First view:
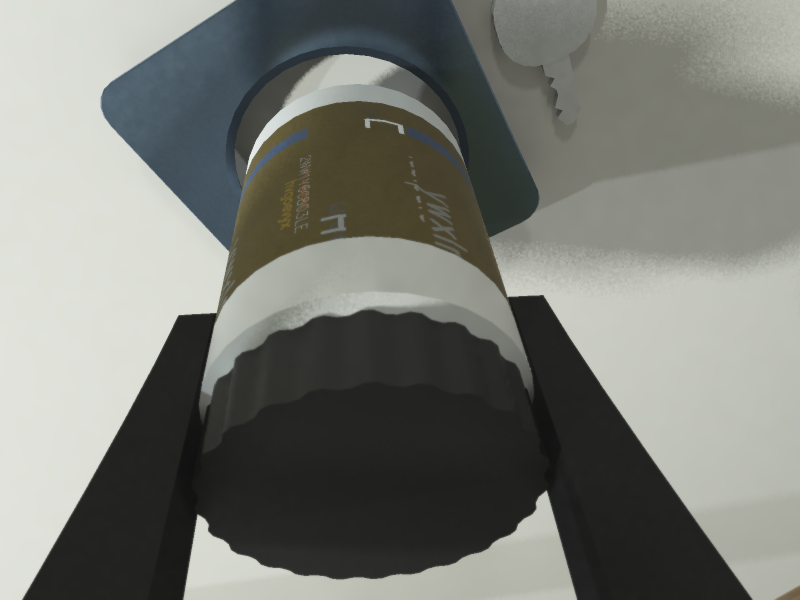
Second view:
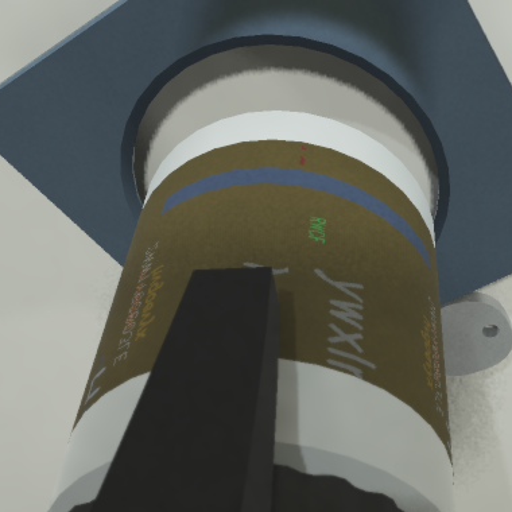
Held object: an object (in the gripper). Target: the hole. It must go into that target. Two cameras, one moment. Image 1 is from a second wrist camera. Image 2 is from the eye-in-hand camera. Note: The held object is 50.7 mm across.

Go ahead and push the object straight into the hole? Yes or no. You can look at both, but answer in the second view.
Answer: Yes. It's lined up and straight, so slide it straight in.

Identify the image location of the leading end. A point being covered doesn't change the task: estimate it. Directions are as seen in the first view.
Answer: [357, 186]

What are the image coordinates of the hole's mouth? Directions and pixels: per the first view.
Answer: [349, 169]

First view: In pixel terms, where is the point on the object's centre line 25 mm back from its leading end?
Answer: [361, 249]

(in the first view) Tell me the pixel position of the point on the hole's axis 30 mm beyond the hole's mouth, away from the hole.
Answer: [352, 239]

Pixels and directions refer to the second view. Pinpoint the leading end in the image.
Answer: [293, 236]

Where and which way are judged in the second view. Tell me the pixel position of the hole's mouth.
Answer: [288, 195]

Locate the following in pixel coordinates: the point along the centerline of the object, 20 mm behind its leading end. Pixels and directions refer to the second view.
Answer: [284, 311]

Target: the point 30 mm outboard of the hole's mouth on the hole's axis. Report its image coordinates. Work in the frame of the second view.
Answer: [276, 302]

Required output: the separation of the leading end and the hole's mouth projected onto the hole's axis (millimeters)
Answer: 10.2

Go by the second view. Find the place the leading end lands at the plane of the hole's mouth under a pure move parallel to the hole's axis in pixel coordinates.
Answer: [296, 202]

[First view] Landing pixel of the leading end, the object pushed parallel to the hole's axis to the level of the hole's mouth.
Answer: [356, 164]
